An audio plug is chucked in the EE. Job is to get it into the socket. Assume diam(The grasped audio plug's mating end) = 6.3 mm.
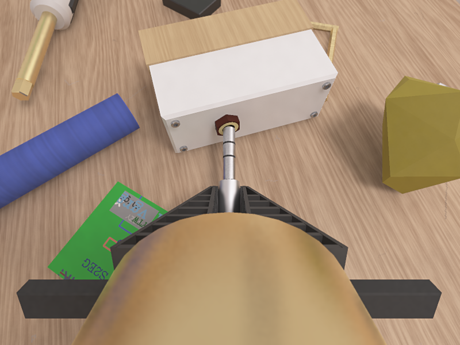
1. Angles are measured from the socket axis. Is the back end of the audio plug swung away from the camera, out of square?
Yes
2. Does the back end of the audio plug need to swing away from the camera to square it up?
No
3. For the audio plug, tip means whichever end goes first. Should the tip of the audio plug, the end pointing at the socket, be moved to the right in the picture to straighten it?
No
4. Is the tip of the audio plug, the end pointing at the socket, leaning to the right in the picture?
Yes
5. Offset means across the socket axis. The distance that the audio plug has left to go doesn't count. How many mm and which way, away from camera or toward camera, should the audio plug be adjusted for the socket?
1.7 mm away from the camera.
